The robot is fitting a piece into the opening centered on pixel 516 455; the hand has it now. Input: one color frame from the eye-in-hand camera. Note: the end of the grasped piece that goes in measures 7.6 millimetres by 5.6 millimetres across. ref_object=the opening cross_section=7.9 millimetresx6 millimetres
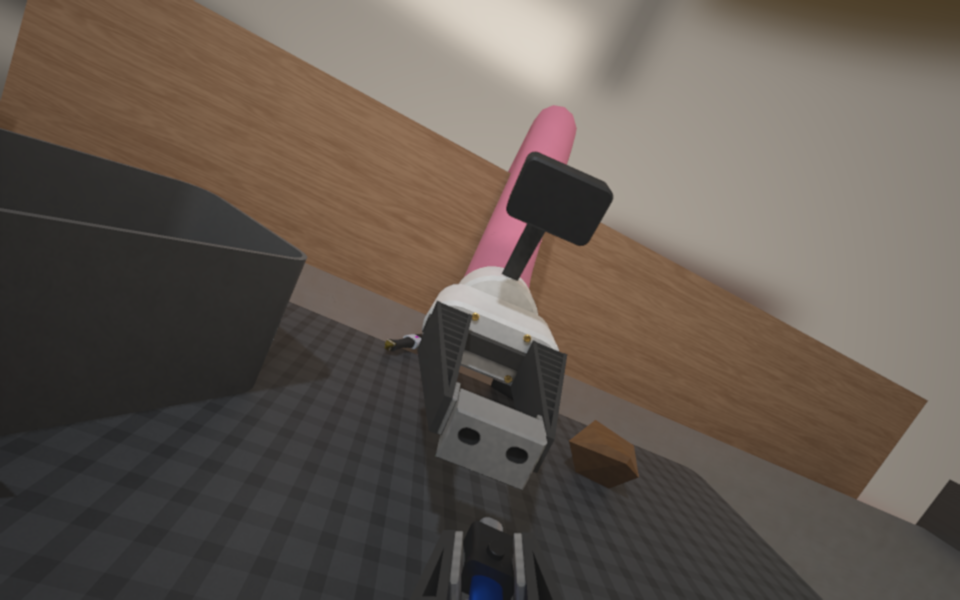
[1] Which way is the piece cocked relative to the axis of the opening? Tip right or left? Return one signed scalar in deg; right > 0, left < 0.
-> +2

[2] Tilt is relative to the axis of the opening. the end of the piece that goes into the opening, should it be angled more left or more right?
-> left

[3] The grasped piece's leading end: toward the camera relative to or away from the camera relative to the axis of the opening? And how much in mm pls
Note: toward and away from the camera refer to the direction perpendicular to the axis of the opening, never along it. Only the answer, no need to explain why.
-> 7 mm away

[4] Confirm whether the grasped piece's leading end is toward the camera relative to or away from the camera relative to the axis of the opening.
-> away

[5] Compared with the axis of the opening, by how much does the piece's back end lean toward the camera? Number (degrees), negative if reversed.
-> +6

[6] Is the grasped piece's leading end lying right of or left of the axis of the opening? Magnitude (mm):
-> 10 mm left

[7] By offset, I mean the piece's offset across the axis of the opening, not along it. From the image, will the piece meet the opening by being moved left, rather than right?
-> No

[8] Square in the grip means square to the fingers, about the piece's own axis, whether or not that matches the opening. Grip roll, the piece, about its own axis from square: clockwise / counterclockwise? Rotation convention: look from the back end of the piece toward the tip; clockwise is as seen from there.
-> clockwise

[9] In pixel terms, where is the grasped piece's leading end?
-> (490, 526)

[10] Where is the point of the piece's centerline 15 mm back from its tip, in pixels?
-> (488, 565)

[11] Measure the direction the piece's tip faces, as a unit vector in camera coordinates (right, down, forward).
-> [0.06, -0.12, 0.99]

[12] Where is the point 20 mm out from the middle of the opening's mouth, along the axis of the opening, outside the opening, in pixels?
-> (520, 494)

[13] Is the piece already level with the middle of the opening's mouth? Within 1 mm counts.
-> no

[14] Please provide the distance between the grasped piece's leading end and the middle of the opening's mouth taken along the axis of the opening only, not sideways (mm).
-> 25

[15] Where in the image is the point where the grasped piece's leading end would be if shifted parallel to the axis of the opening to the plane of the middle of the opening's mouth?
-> (490, 473)
